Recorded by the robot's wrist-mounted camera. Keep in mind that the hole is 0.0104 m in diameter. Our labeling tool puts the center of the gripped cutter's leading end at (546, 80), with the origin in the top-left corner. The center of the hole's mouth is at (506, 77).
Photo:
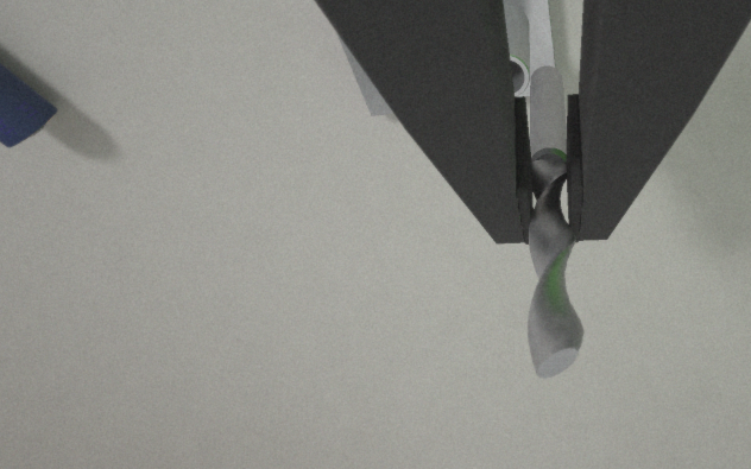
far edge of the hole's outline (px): (506, 94)
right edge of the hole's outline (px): (524, 77)
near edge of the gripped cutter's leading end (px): (546, 67)
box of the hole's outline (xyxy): [487, 59, 524, 94]
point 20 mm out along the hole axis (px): (504, 118)
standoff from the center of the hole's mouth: 9.5 mm
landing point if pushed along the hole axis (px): (545, 62)
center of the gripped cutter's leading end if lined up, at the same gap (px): (505, 95)
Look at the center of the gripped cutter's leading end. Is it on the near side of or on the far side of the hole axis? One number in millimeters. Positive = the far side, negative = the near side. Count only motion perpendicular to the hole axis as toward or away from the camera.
-4.4
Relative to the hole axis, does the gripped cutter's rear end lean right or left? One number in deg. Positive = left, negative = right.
1
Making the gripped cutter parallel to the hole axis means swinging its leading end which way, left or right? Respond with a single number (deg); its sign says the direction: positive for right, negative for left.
-1
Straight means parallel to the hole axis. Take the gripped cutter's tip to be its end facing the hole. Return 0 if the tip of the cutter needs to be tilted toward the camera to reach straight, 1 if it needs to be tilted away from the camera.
0
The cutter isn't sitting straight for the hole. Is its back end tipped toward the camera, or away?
Toward
